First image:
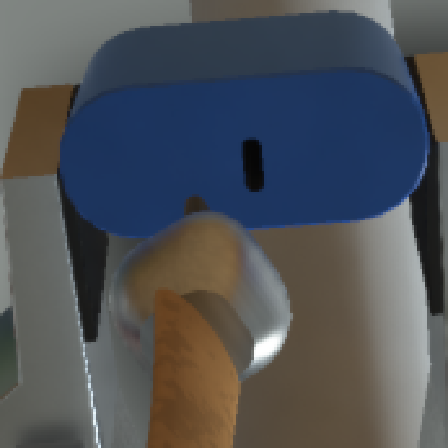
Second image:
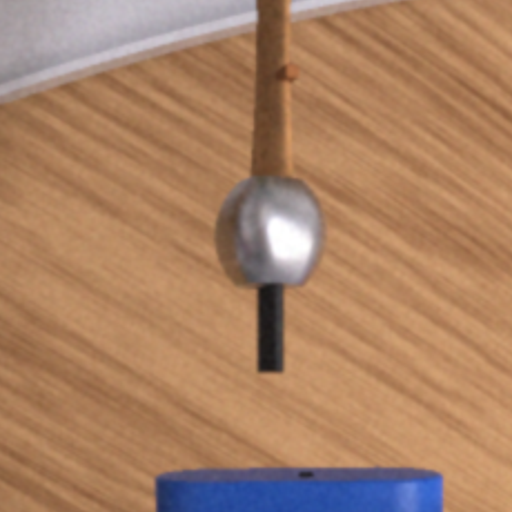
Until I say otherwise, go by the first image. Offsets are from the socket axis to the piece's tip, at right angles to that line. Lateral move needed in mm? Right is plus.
3.9 mm
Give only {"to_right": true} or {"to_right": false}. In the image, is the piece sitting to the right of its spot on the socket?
{"to_right": false}
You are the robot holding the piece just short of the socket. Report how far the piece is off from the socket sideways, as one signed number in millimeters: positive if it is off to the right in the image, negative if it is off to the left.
-3.9 mm
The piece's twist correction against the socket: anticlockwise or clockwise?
The twist correction is clockwise.
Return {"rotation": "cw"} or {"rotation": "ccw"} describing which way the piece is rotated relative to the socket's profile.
{"rotation": "ccw"}
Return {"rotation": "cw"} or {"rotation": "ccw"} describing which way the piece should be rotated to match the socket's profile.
{"rotation": "cw"}
